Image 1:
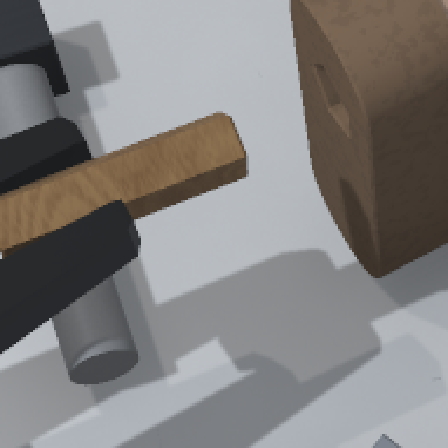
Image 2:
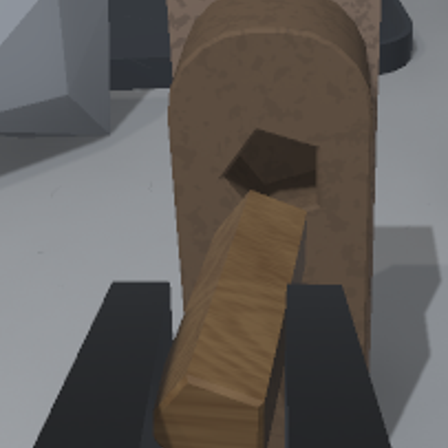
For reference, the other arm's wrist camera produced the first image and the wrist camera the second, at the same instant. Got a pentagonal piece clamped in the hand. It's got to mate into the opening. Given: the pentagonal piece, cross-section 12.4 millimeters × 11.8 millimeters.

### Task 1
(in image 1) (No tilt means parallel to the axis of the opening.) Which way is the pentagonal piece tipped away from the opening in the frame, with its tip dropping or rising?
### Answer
dropping
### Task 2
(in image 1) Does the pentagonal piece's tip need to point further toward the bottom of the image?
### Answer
No
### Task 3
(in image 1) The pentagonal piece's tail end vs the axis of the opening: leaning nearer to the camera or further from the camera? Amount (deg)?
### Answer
nearer, 1°
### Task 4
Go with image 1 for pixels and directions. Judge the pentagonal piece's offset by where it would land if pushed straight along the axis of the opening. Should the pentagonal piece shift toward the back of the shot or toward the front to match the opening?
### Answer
Toward the back
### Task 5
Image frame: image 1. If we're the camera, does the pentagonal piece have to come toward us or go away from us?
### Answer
away from us
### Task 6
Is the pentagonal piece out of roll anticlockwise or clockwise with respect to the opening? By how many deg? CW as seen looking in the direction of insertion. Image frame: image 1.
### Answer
clockwise, 2°
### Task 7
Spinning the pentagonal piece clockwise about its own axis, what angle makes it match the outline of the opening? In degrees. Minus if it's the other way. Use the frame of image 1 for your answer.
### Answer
-2
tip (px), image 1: (236, 140)
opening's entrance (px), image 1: (332, 98)
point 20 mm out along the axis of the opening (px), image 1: (230, 149)
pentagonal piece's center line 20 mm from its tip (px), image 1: (128, 182)
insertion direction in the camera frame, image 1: [0.87, -0.46, 0.18]
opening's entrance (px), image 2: (275, 178)
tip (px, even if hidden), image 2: (266, 233)
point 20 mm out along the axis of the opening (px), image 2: (269, 246)
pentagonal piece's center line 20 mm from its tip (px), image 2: (244, 309)
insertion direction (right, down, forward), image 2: [0.02, -0.56, 0.83]
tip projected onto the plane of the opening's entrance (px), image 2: (271, 172)
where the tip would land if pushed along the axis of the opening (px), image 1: (330, 94)
